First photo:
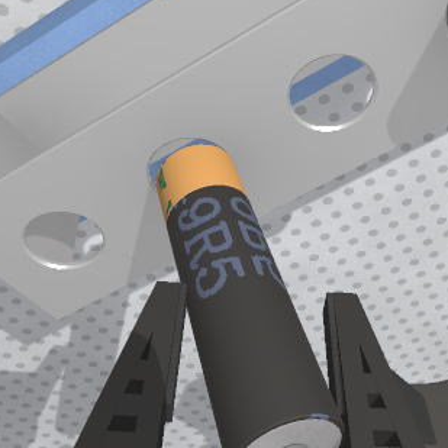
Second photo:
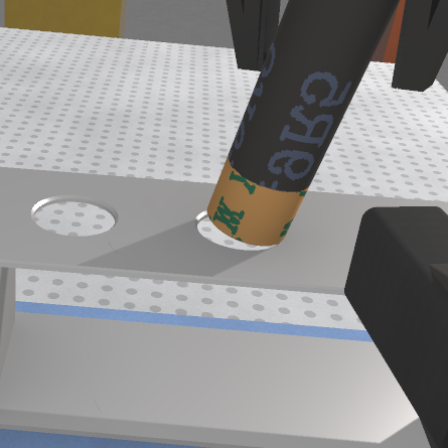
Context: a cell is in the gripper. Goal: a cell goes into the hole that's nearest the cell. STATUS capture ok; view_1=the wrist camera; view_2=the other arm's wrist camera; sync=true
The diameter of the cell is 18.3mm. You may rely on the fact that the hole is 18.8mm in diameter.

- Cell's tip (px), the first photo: (195, 176)
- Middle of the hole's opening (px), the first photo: (190, 172)
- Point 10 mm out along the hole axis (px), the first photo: (190, 202)
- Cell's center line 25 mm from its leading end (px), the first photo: (222, 255)
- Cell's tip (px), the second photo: (245, 222)
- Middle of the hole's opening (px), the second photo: (238, 227)
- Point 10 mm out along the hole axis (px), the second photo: (246, 187)
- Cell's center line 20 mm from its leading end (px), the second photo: (279, 144)
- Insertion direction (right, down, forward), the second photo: [-0.05, 0.84, 0.54]
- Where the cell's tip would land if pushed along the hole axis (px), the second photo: (244, 229)
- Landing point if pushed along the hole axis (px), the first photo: (195, 171)
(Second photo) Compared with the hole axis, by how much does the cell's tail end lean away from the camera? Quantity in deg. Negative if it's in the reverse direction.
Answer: -3.1
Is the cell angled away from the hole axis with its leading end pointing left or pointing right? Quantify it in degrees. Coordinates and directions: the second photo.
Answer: 10.5° left
